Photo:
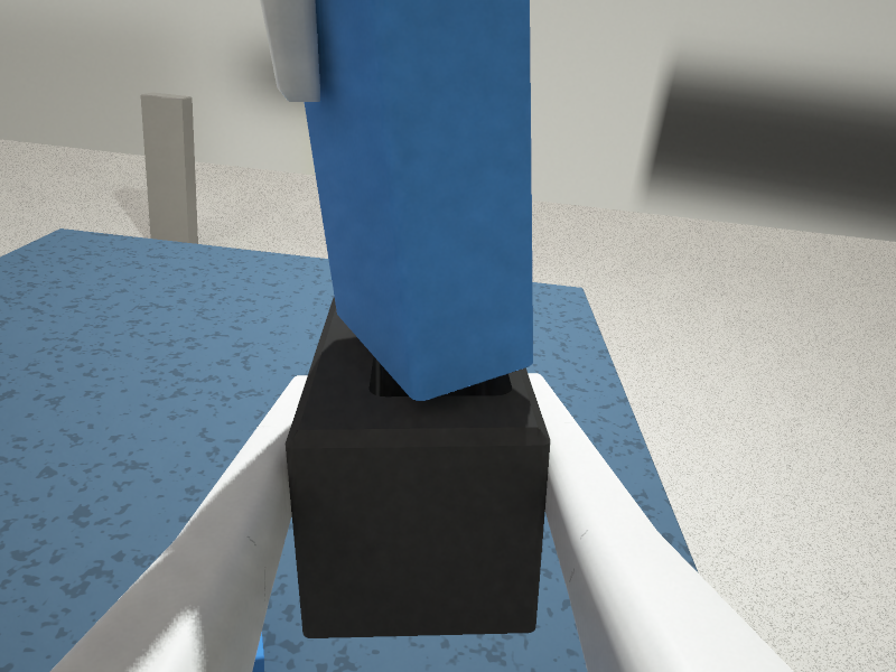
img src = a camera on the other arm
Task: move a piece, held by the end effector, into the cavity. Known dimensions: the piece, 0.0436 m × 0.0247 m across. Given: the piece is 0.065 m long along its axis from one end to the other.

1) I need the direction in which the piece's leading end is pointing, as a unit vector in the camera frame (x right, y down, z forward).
[0.07, 0.88, 0.46]

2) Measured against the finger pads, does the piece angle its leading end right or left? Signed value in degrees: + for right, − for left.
5.6

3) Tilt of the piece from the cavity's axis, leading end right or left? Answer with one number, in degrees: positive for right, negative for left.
4.5

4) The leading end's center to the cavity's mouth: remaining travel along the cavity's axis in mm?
5.5 mm

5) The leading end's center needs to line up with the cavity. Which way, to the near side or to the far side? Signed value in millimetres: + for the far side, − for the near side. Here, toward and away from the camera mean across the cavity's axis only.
7.4

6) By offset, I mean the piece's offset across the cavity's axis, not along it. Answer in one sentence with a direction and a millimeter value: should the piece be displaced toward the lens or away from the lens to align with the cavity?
It should be displaced 7.4 mm away from the lens.

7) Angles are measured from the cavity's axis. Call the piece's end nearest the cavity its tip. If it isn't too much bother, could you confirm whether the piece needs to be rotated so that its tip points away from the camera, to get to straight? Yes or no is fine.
No

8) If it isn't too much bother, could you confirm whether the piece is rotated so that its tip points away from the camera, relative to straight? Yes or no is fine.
Yes

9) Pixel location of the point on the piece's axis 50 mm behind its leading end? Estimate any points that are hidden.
(403, 74)

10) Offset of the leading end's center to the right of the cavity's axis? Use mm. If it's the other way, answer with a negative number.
-2.3

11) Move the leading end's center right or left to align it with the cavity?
Right

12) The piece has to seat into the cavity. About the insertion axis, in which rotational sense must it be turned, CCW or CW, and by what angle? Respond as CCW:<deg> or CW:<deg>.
CW:24.2

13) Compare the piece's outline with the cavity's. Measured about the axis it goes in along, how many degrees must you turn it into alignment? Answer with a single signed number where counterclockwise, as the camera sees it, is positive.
-24.2 degrees

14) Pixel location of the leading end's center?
(426, 336)

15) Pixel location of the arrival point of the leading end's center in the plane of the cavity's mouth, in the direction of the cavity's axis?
(426, 360)

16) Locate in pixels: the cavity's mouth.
(437, 346)

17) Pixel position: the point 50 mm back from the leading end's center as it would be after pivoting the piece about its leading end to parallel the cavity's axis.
(426, 71)

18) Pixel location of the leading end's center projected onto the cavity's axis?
(438, 322)

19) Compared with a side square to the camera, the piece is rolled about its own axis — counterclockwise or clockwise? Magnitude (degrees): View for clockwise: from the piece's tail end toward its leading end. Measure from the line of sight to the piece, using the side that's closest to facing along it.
Counterclockwise, 22.8°

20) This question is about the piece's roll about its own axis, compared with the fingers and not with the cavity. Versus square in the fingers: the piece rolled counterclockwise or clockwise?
Counterclockwise
